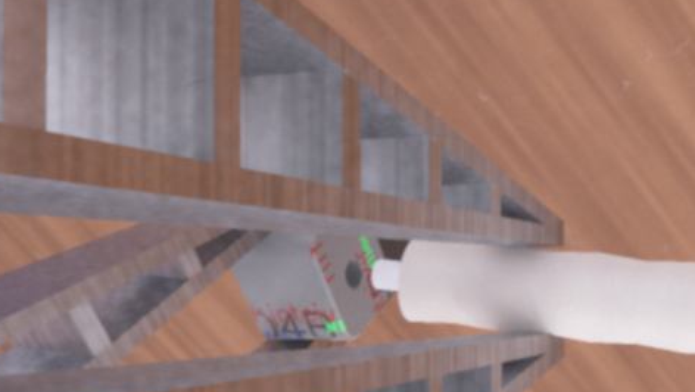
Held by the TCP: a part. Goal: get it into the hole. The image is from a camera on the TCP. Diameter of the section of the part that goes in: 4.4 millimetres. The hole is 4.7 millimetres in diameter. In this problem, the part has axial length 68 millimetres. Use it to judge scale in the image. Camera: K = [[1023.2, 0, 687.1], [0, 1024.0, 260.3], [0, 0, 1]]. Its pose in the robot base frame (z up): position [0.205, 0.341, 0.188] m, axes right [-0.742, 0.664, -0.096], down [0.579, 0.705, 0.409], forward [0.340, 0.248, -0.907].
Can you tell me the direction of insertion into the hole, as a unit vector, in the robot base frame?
[0.82, -0.55, -0.16]
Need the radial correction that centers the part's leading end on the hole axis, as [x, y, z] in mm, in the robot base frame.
[1.1, 4.1, -8.6]
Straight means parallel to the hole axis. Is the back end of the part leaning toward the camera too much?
No
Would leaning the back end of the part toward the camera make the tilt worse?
No
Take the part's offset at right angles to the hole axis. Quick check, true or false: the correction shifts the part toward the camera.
False
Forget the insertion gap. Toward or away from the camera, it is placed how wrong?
Too much toward the camera
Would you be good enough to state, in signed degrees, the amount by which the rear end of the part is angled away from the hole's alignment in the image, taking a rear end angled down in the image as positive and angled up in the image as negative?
+6.6°
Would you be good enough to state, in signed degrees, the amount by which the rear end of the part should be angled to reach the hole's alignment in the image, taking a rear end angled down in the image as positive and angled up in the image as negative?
-6.6°
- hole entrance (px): (354, 274)
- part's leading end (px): (378, 273)
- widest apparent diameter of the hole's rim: 29 px
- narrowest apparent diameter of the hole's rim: 17 px
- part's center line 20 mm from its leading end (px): (505, 287)
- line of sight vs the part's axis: 64.4°
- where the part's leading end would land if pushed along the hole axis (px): (317, 274)
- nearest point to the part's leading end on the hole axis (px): (412, 273)
